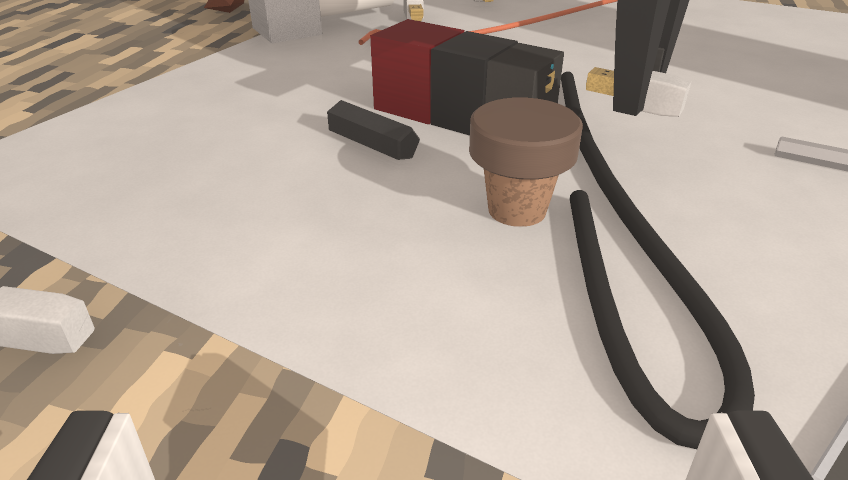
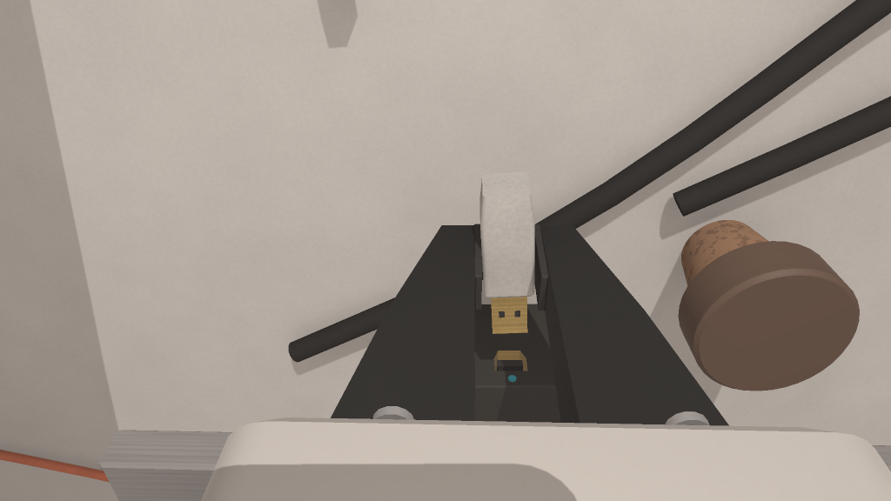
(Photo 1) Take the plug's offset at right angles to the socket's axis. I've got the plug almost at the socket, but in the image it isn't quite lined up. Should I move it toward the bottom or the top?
bottom
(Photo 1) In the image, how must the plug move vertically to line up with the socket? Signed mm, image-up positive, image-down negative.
-4.5 mm
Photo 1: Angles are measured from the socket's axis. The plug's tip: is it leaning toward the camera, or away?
toward
